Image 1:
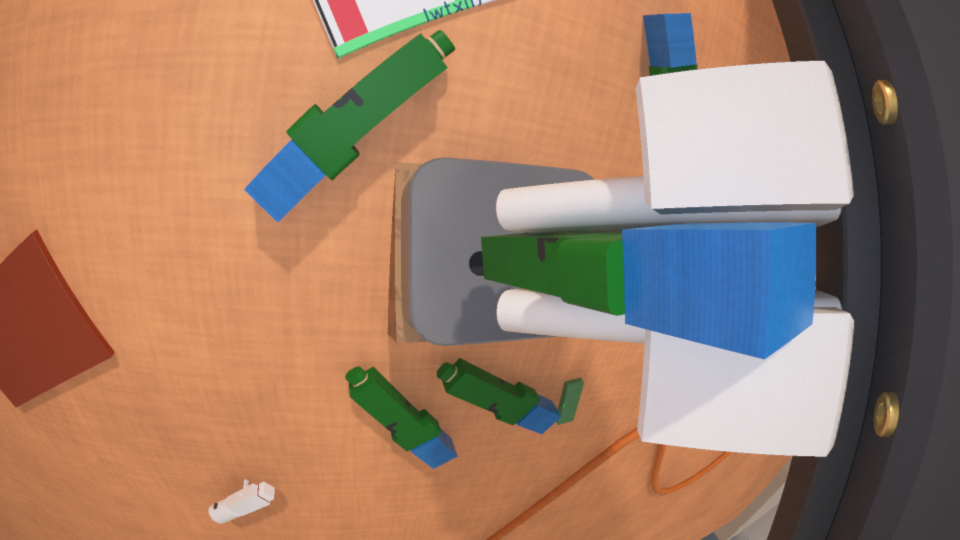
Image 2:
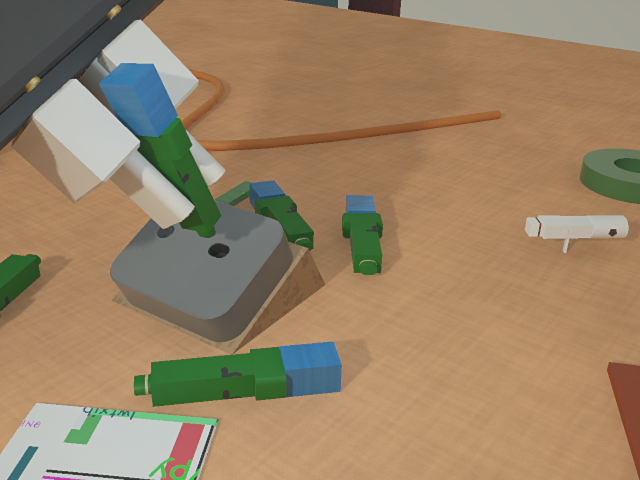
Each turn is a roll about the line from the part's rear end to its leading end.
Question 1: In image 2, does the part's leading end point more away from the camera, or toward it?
away

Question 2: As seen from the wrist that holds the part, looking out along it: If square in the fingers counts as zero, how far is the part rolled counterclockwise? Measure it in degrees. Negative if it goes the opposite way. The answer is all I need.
6

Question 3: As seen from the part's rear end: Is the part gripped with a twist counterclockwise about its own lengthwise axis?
yes
